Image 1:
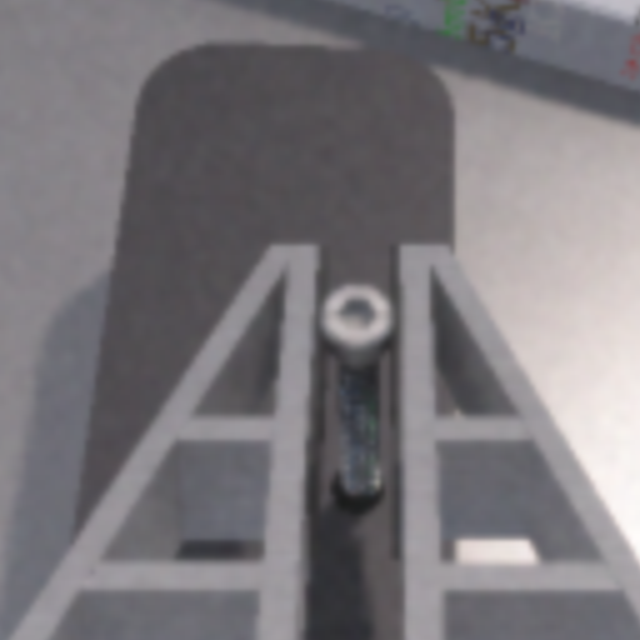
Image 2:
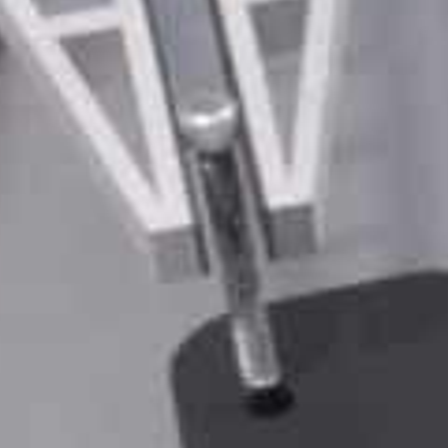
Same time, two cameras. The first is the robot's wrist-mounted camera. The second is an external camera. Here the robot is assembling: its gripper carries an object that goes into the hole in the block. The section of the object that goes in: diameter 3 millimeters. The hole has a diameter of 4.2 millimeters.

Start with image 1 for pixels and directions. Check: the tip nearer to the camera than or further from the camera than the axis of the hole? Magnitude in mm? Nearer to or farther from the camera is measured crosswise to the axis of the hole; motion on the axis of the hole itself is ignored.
nearer, 0.3 mm

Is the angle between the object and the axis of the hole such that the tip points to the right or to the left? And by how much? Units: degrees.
right, 2°

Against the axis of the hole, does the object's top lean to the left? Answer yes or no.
yes

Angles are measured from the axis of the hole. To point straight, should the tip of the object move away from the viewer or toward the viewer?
toward

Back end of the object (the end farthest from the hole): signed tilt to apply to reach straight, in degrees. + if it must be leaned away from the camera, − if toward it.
4°
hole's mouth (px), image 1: (357, 489)
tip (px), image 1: (360, 478)
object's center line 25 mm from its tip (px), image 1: (357, 316)
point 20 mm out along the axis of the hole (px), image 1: (365, 348)
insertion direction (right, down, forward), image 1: [-0.04, 0.72, 0.70]
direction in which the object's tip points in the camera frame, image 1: [0.00, 0.67, 0.74]
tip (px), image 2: (260, 377)
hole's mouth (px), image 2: (269, 402)
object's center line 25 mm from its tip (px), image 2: (205, 107)
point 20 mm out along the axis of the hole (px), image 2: (219, 202)
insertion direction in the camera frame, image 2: [0.07, 0.72, 0.69]
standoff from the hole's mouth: 2.4 mm
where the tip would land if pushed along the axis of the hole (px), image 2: (266, 400)
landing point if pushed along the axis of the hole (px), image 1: (360, 493)
